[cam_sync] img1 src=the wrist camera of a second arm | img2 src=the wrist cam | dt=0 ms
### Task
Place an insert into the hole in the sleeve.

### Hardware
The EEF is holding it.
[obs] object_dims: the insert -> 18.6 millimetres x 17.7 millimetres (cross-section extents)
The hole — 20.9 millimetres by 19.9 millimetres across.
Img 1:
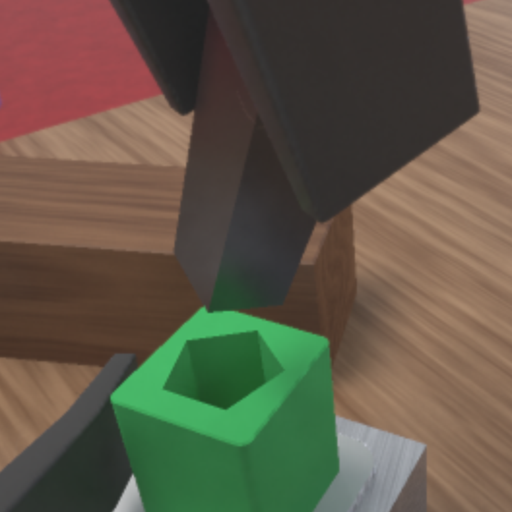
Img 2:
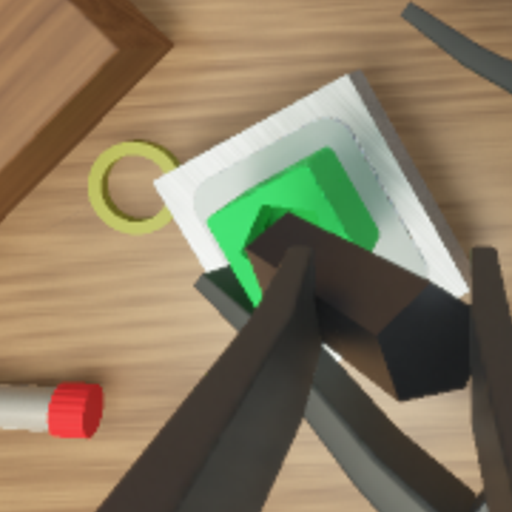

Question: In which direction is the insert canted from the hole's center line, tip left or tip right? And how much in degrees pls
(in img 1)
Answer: 11 deg left

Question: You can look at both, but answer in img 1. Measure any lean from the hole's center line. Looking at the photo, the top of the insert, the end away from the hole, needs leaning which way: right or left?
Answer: left

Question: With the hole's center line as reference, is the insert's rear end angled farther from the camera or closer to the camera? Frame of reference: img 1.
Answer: Closer

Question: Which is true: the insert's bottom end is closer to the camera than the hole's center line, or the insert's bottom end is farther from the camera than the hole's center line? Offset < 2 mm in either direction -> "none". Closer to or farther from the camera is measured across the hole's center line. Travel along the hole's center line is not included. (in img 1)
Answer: Closer

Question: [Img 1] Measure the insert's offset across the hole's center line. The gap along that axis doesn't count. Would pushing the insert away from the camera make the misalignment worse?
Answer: No

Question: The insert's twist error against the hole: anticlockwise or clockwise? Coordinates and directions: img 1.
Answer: The twist error is clockwise.

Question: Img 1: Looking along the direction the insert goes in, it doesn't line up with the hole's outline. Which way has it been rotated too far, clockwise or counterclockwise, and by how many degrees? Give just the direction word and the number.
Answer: clockwise 29
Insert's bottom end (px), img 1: [237, 264]
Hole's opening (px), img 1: [223, 366]
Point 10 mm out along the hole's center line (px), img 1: [215, 323]
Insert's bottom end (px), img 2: [289, 257]
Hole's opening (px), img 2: [285, 244]
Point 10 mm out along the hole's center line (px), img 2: [276, 255]
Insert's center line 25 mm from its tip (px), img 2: [333, 283]
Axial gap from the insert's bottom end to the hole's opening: 24.2 mm
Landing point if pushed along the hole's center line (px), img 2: [309, 231]
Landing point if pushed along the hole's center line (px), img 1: [255, 377]

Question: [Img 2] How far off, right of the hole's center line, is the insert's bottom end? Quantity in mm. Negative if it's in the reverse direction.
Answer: 5.8

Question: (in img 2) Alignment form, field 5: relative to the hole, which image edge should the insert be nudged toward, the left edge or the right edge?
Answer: Left edge

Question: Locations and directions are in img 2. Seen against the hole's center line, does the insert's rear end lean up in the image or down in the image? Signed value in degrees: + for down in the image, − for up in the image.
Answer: -1
